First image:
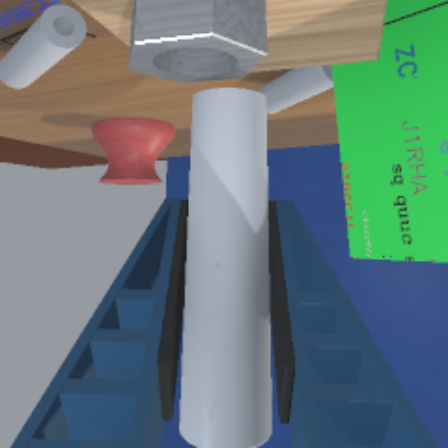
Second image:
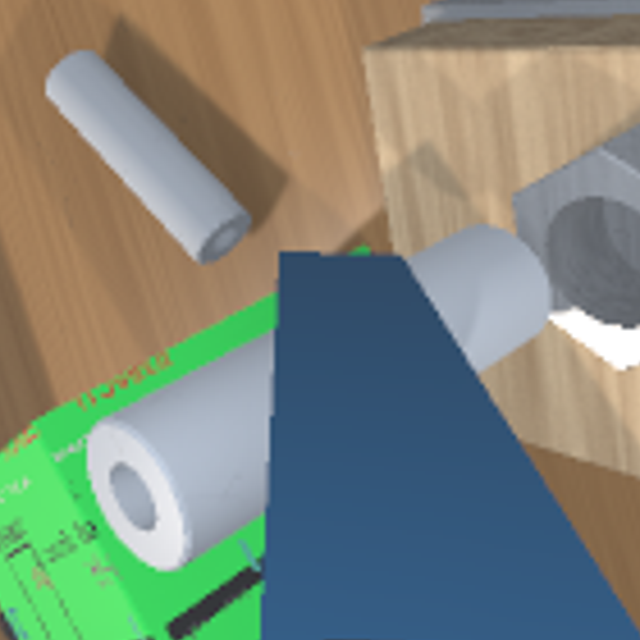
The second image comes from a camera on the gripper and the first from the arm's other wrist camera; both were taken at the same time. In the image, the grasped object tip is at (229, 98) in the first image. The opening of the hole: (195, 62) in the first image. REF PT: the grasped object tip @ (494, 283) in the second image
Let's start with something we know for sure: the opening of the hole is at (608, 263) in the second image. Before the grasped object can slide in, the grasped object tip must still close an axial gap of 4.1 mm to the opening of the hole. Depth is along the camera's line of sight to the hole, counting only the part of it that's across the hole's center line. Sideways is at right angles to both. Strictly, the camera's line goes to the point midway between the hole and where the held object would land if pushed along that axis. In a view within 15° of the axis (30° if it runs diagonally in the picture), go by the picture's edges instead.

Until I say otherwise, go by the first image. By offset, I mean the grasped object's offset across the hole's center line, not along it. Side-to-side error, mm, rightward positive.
7.4 mm

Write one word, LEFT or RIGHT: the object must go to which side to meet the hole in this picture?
LEFT

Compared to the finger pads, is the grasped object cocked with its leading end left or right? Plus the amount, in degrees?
0.0°

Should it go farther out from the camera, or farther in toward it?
Farther in toward the camera, 12.6 mm.

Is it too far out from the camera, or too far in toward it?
Too far out from the camera, 12.6 mm.

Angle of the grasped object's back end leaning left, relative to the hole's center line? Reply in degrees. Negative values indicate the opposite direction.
1.4
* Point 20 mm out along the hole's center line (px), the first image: (194, 161)
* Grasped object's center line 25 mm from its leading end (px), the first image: (228, 213)
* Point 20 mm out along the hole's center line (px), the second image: (514, 325)
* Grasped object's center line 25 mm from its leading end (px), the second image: (372, 355)
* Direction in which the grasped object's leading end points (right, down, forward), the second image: [0.77, -0.30, 0.56]
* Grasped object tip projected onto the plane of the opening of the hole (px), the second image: (513, 272)
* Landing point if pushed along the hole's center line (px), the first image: (229, 81)
